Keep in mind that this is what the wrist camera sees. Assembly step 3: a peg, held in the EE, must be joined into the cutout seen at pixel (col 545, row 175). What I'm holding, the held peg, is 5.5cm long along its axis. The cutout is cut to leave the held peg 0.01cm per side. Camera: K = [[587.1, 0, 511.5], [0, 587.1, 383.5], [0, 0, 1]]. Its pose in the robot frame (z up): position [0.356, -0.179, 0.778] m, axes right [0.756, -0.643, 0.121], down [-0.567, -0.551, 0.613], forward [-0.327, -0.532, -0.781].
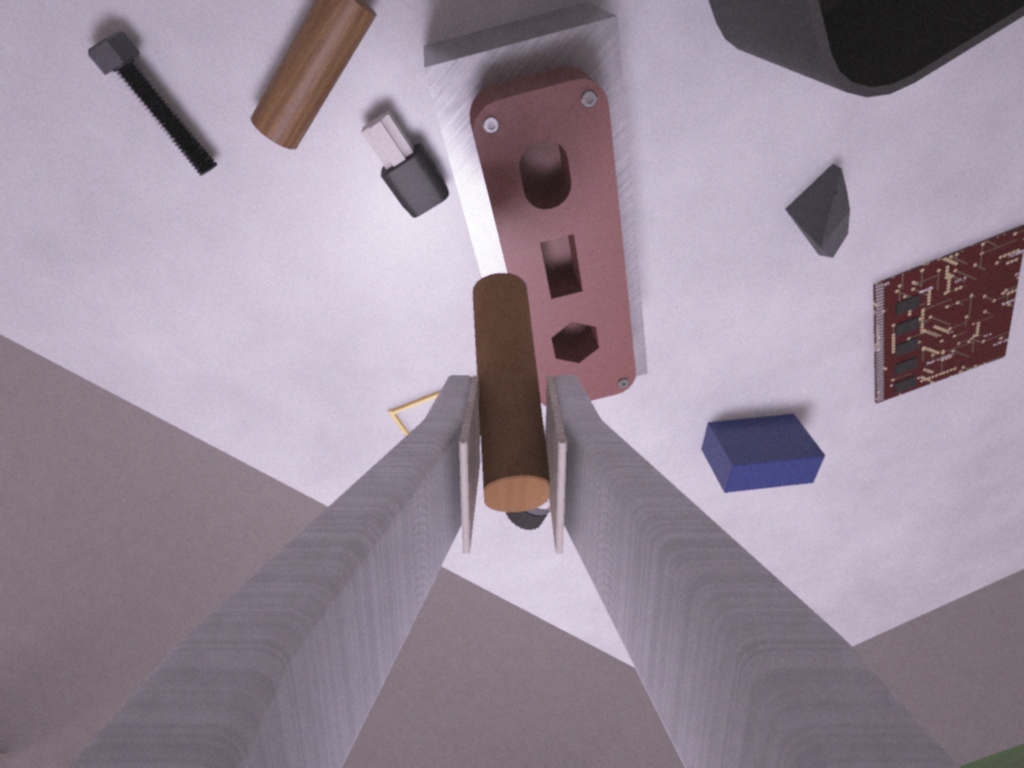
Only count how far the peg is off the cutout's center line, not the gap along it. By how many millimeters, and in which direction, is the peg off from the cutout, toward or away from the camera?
12.2 mm away from the camera
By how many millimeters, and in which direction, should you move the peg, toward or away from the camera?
12.2 mm toward the camera
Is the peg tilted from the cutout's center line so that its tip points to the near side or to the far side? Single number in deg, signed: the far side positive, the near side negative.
-19
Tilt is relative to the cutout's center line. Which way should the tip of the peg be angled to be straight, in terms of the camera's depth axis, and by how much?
Away from the camera, 19°
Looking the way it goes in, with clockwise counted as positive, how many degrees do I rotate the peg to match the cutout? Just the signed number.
-11
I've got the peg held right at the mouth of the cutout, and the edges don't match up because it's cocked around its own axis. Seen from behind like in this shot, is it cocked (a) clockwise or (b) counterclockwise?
a
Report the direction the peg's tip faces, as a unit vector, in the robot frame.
[0.25, 0.24, -0.94]
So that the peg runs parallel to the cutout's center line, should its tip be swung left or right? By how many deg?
8 degrees left
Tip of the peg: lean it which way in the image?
Left
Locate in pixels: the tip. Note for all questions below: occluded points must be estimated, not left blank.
[499, 298]
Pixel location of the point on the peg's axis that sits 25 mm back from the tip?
[506, 378]
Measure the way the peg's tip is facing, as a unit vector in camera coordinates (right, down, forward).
[-0.08, -0.85, 0.53]
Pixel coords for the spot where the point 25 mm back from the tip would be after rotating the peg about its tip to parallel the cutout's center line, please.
[511, 352]
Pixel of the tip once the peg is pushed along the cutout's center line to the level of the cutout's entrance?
[487, 238]
